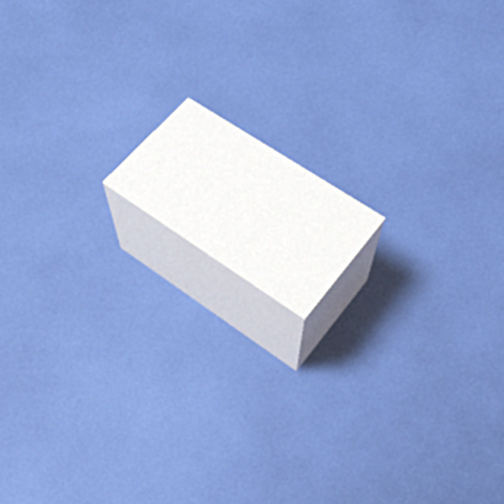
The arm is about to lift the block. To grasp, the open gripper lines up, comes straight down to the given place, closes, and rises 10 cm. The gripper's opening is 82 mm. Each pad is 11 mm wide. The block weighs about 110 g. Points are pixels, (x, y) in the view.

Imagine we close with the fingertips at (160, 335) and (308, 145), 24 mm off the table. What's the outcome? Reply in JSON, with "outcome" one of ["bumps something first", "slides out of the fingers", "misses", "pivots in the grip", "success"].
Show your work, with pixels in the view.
Way in: clear.
The fingers overlap it by 15 mm from their tips.
Width at the pads: 40 mm
Once gripped, the pads press on it head-on.
Weight: about 110 g
Center of mass: (242, 234), 2 mm horizontally from the middle of where it's gripped
The pads can hold that.
Answer: {"outcome": "success"}
